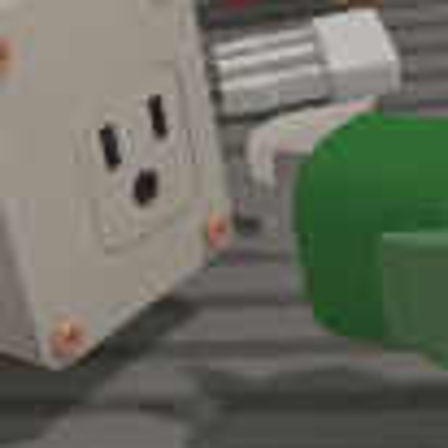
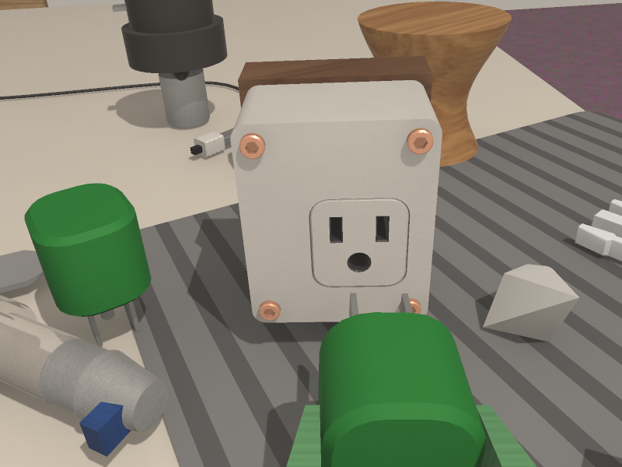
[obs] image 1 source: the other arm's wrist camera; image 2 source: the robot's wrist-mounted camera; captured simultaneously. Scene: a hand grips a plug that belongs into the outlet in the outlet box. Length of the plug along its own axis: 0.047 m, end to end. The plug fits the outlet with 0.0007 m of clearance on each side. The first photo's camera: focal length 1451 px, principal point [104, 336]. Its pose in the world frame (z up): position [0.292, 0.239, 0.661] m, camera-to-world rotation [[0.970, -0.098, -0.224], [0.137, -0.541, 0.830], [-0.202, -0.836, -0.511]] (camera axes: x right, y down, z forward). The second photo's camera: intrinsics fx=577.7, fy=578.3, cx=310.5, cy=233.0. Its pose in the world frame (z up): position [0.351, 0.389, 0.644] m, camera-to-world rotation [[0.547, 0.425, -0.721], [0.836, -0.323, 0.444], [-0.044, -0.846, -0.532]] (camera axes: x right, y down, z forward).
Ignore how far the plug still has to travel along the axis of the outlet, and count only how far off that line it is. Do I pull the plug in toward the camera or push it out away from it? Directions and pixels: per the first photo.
Pull it in toward the camera, 7 mm.
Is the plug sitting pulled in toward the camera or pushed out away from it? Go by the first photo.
Pushed out away from the camera, 7 mm.
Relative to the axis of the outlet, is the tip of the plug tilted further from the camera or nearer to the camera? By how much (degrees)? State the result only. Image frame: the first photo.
0 degrees
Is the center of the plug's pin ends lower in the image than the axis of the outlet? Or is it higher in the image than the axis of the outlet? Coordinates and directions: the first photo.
lower
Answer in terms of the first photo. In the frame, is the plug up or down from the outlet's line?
It's down from the line in the frame.
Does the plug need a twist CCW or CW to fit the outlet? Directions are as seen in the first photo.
It needs a 3° twist CCW.
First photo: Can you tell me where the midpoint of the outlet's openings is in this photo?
[140, 158]
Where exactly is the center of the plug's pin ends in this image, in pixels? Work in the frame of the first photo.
[257, 208]
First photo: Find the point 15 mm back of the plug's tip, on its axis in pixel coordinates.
[330, 219]
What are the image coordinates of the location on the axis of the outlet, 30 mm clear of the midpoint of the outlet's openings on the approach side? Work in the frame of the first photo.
[274, 185]
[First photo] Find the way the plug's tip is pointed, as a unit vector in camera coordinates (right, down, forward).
[-0.73, -0.18, 0.66]
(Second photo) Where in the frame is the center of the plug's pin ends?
[376, 318]
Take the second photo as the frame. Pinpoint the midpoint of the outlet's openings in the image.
[359, 245]
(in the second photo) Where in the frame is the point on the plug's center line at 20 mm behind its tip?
[385, 375]
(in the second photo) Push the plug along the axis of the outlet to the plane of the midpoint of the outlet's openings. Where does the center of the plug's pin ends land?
[371, 267]
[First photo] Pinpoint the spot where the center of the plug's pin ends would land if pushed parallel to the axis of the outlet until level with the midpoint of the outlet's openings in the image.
[160, 187]
